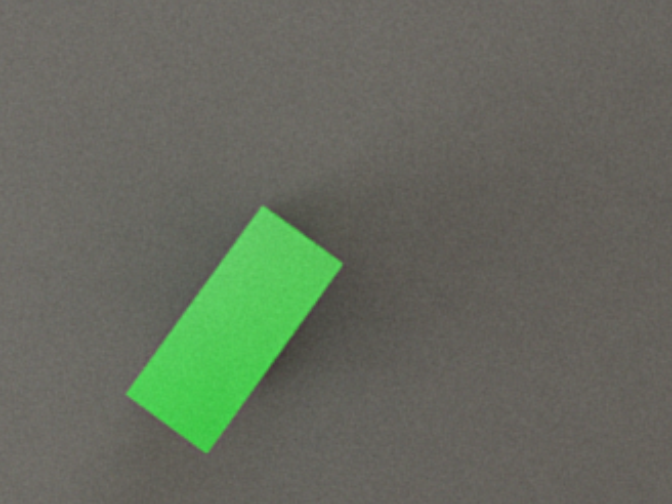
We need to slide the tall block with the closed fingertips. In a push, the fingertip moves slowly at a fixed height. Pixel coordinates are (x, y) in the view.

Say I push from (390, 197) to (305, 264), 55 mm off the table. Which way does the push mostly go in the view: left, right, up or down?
left

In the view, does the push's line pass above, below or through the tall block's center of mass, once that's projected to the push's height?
Through it

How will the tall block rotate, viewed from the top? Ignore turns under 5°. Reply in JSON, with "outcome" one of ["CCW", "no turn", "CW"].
{"outcome": "no turn"}
